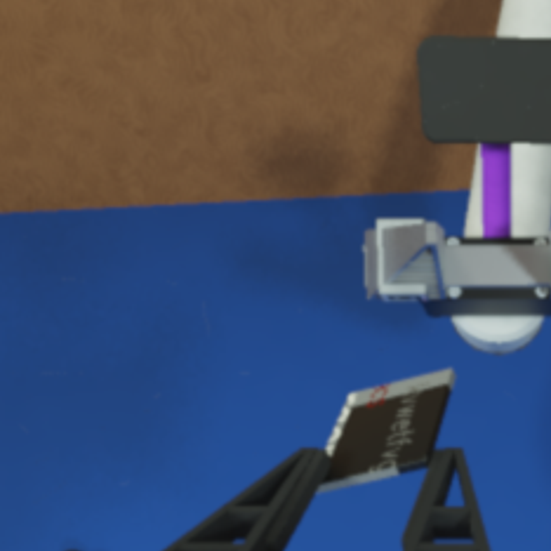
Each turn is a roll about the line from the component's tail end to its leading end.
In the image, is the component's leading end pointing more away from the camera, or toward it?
away
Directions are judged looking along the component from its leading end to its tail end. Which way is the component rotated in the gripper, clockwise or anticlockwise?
clockwise
